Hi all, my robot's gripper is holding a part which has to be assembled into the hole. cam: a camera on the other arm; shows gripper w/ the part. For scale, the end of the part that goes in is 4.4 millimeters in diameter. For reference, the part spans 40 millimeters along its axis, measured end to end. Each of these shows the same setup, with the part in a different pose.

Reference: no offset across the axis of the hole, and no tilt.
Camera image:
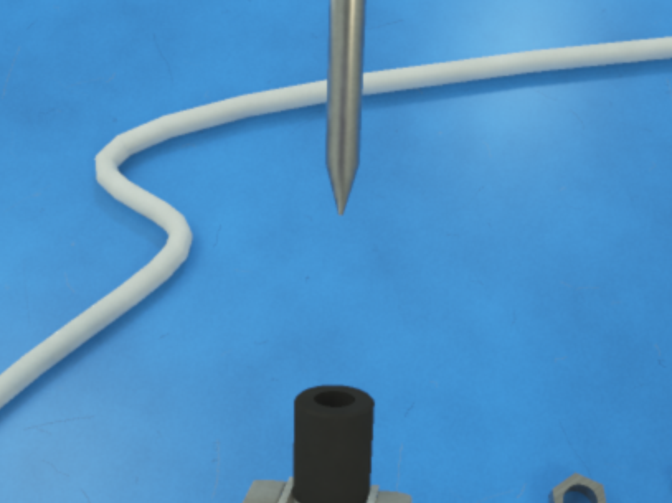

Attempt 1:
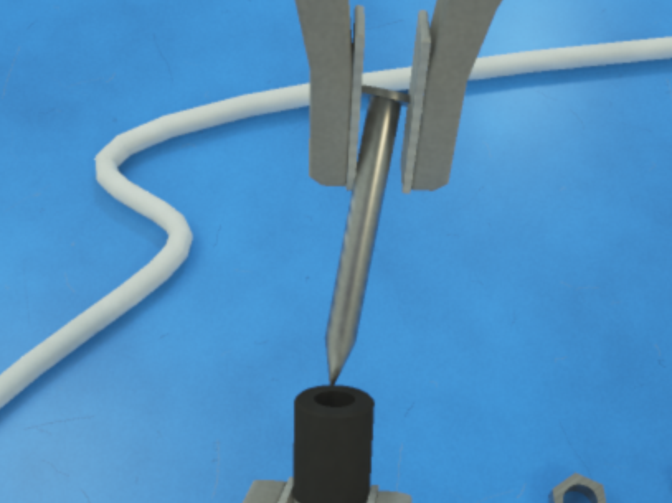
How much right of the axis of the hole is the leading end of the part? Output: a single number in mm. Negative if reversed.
-0.5
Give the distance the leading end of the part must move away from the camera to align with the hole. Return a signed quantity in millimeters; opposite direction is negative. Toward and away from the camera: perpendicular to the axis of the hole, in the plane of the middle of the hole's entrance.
-1.1
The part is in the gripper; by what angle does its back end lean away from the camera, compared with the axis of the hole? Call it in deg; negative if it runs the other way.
+7

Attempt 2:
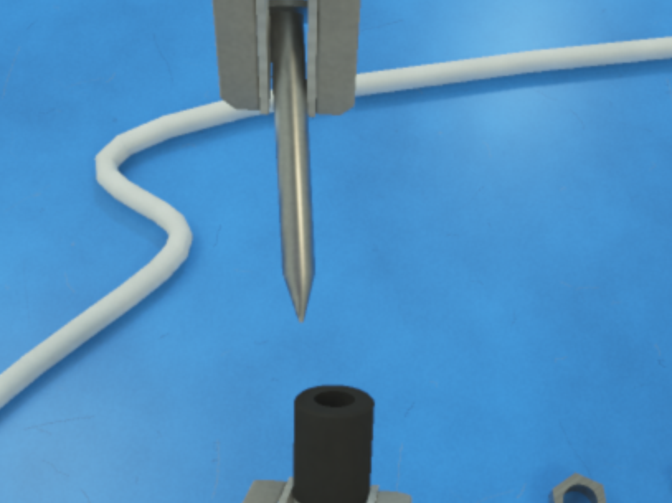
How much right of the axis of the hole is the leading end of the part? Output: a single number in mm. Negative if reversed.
-4.8
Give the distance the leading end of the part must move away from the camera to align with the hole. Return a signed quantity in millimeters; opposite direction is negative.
+0.5
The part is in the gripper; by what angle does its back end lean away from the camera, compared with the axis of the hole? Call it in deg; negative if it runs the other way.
+12

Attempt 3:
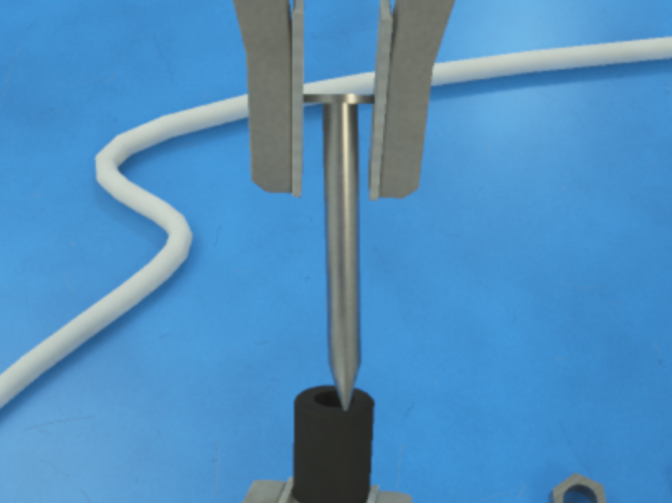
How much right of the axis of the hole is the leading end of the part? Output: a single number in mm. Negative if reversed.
+1.5
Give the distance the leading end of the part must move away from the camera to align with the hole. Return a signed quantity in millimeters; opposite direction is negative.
+5.3
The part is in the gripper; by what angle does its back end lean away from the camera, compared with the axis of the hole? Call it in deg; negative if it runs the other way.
+4

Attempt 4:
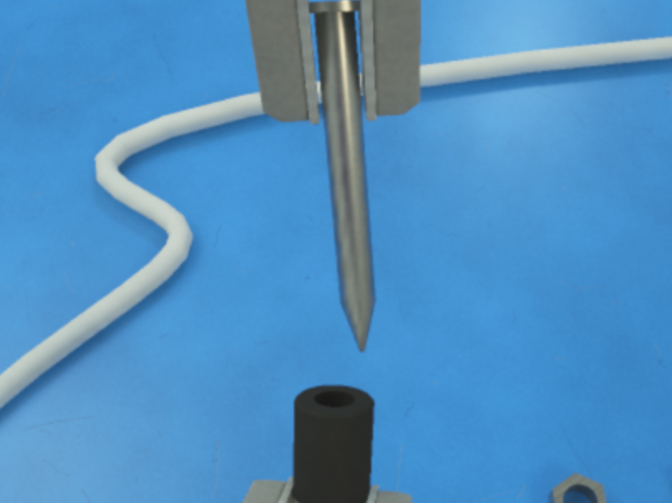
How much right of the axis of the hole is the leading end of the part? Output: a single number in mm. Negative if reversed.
+3.4
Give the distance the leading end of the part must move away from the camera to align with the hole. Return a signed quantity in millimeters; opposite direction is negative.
+10.2
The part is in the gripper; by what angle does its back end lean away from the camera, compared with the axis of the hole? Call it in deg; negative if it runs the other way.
-1

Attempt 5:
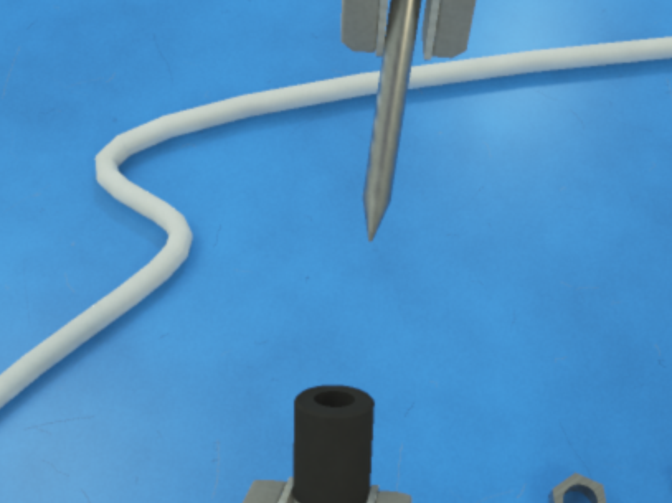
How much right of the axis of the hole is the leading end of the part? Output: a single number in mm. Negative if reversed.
+4.3
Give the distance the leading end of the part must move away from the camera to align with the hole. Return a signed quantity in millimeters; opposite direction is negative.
-20.2
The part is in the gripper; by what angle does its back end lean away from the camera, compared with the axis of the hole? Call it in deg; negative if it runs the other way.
-1

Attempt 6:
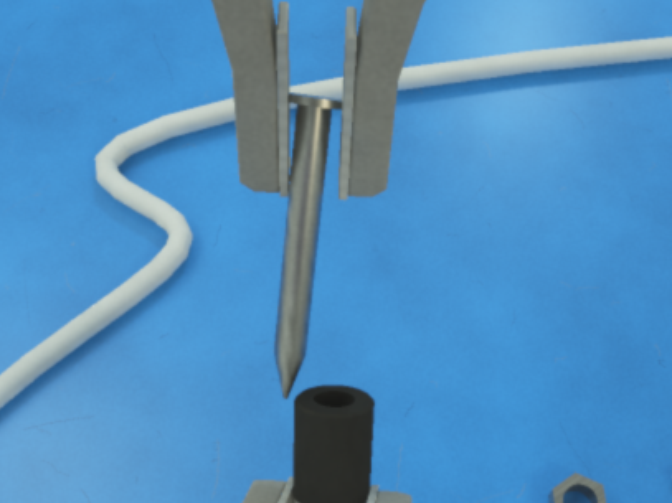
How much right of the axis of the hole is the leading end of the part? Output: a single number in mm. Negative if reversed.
-6.8
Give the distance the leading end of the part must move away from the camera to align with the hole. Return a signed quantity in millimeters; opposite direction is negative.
+0.3
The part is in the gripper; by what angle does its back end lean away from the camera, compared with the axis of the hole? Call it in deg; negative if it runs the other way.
+2

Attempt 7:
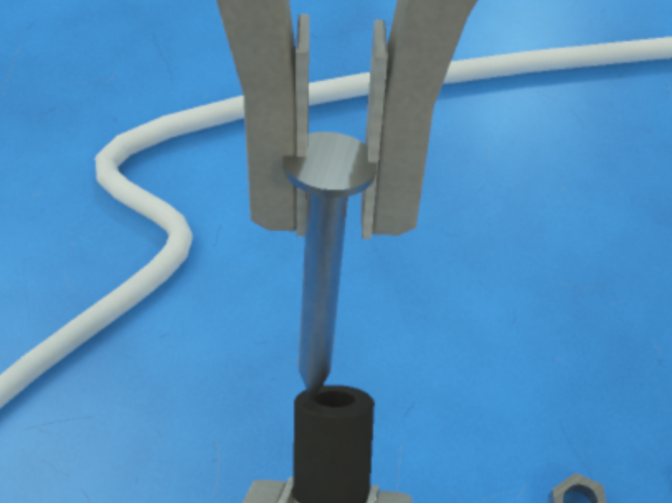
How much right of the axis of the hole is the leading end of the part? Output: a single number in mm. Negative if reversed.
-3.1
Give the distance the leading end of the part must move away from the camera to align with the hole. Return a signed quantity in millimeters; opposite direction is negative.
+0.6
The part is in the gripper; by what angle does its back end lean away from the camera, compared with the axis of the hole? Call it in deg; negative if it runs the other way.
-29
